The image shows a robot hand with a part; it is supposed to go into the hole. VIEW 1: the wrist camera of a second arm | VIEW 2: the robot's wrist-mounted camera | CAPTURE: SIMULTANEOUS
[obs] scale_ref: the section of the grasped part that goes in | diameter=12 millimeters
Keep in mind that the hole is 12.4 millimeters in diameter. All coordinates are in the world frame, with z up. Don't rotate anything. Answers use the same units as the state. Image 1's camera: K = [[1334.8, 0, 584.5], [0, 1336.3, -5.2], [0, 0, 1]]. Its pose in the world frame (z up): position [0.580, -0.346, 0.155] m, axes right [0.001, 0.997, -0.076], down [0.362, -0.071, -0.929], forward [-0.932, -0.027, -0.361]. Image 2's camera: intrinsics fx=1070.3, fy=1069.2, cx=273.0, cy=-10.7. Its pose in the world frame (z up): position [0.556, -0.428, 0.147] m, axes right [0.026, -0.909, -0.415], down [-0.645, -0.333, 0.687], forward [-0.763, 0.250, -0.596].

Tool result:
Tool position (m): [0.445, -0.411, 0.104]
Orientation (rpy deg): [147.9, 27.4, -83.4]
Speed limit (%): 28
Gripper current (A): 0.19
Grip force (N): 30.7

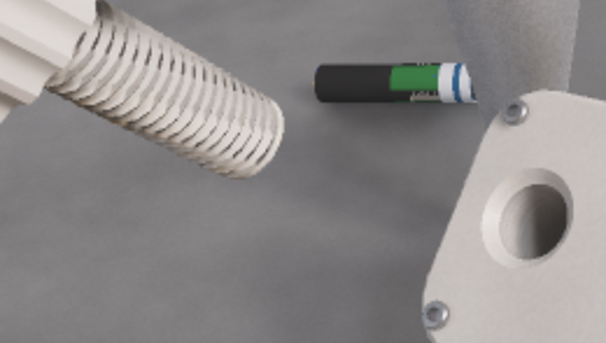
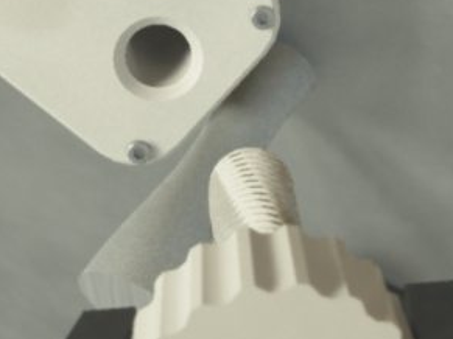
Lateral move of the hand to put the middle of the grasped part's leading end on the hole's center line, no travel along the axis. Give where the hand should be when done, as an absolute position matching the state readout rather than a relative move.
[0.447, -0.398, 0.109]
